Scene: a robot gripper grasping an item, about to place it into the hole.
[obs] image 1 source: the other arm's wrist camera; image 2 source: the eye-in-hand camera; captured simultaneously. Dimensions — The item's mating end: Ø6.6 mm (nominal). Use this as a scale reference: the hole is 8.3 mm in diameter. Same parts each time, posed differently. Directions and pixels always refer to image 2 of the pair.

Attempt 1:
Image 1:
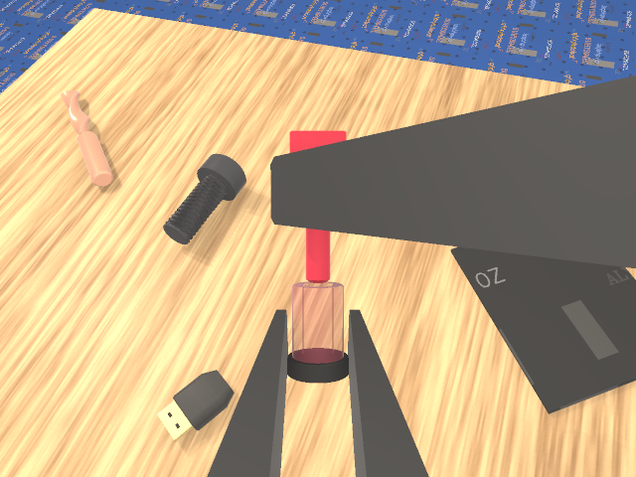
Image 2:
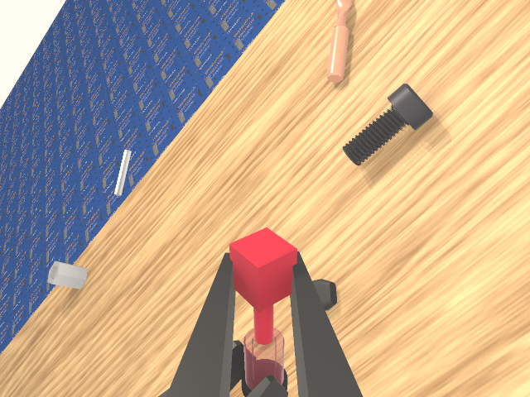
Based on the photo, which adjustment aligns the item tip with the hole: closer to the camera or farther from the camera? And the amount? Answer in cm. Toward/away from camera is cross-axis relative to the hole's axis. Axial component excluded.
0.00 cm
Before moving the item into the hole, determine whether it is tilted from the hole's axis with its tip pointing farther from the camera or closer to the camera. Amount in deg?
0°
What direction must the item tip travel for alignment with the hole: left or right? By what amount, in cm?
0.00 cm
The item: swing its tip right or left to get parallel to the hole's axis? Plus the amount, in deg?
0°
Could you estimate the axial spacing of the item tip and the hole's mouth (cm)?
0.07 cm

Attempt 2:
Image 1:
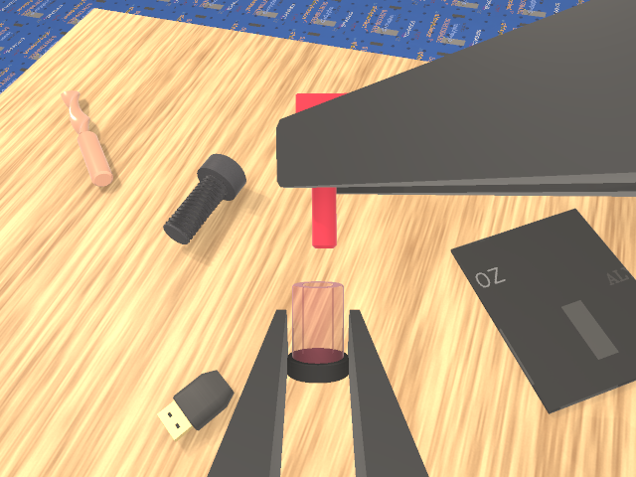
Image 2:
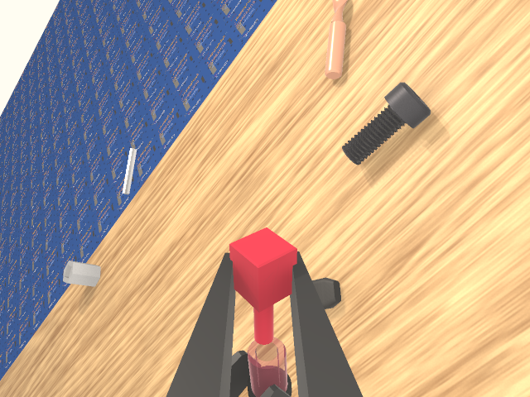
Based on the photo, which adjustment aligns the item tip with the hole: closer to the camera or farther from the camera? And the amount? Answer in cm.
farther, 0.25 cm
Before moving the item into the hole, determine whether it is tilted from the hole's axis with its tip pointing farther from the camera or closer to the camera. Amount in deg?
closer, 2°
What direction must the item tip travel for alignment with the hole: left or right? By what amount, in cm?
right, 0.06 cm
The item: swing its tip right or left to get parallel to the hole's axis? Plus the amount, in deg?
right, 3°
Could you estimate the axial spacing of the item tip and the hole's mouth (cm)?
0.99 cm

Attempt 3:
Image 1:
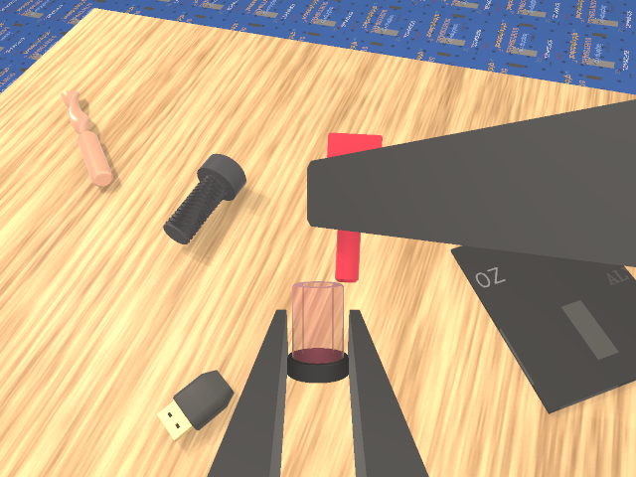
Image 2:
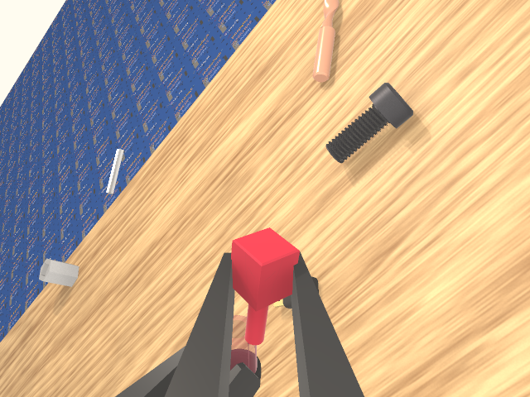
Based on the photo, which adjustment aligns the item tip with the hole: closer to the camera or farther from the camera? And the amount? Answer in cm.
farther, 0.54 cm
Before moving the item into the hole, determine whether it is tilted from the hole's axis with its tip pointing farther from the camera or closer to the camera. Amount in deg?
0°
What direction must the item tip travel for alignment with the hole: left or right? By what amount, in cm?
left, 0.60 cm
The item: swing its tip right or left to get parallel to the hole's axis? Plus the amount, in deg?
right, 6°
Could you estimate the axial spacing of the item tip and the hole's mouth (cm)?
0.04 cm

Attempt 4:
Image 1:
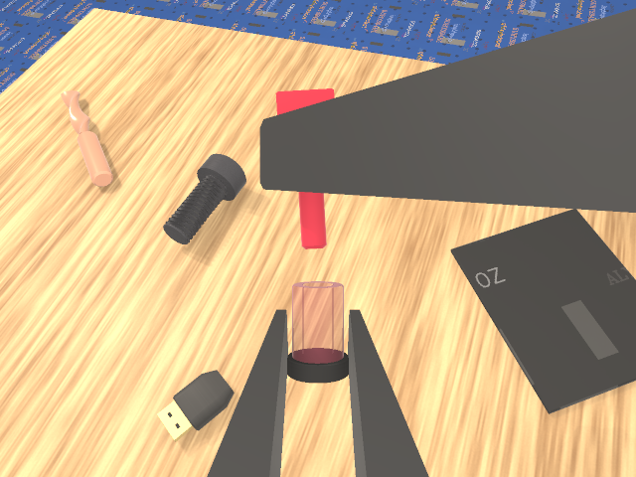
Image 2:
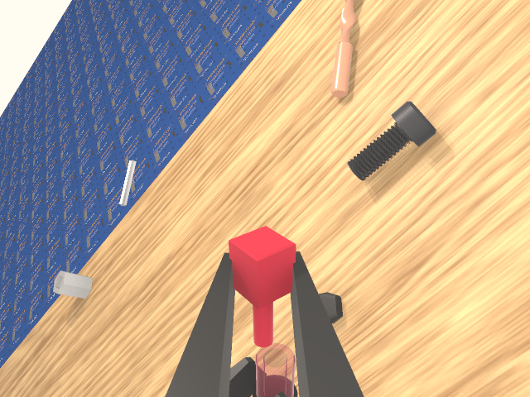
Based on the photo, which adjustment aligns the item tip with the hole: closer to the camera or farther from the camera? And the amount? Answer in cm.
farther, 0.20 cm
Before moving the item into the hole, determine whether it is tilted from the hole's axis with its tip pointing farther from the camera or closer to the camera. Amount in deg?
closer, 4°
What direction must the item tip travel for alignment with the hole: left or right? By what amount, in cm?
right, 0.41 cm
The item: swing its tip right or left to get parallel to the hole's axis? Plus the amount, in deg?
0°
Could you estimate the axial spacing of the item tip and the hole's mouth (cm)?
1.01 cm

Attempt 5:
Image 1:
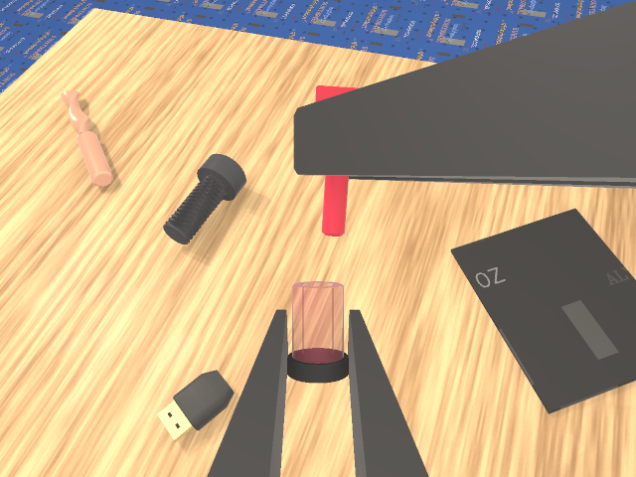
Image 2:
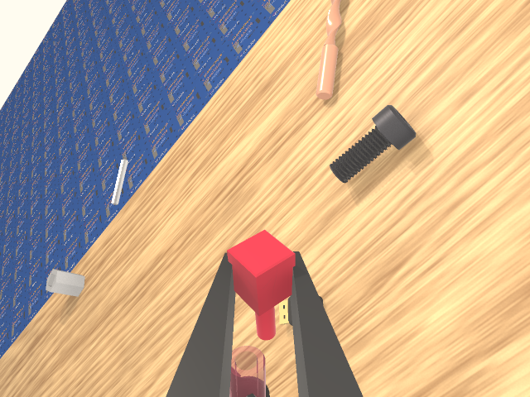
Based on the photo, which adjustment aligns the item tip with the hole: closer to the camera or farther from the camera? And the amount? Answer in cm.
closer, 0.02 cm
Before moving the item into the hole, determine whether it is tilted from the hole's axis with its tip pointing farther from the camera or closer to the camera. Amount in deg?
farther, 6°
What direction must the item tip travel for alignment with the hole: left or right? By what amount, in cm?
left, 0.74 cm
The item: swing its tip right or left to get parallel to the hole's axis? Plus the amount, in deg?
left, 2°
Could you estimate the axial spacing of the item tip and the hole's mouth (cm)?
1.31 cm
